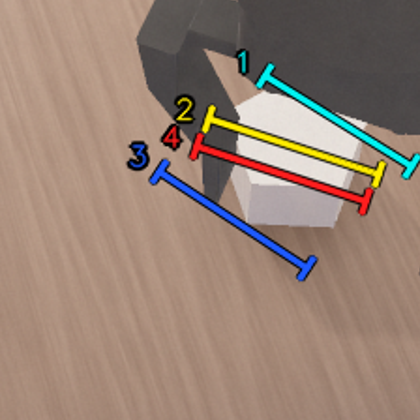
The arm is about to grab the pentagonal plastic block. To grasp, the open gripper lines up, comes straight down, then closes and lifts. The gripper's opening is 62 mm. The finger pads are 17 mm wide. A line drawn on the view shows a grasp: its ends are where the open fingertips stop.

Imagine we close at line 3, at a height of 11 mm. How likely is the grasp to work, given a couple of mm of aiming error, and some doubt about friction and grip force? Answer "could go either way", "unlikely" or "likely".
unlikely
